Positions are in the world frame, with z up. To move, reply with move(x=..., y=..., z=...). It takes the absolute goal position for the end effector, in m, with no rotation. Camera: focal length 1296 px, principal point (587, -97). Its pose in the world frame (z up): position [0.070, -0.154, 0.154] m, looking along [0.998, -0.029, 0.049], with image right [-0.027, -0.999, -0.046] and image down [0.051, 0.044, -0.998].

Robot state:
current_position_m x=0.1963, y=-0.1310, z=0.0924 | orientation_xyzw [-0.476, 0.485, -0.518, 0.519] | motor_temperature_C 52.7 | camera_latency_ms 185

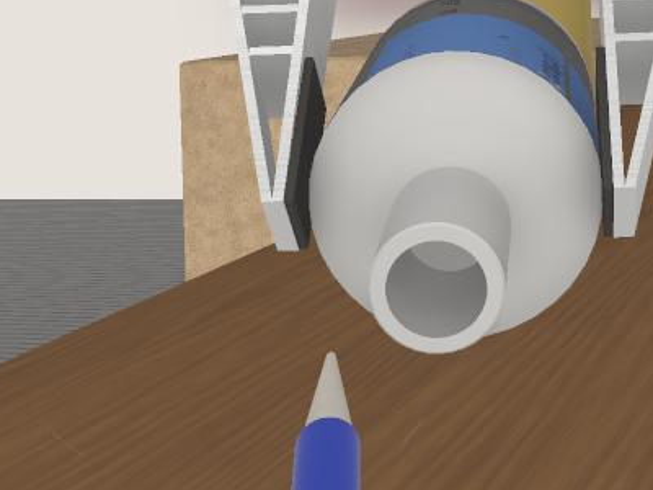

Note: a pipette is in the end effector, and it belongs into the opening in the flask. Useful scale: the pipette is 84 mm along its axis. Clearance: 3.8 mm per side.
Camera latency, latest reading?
185 ms
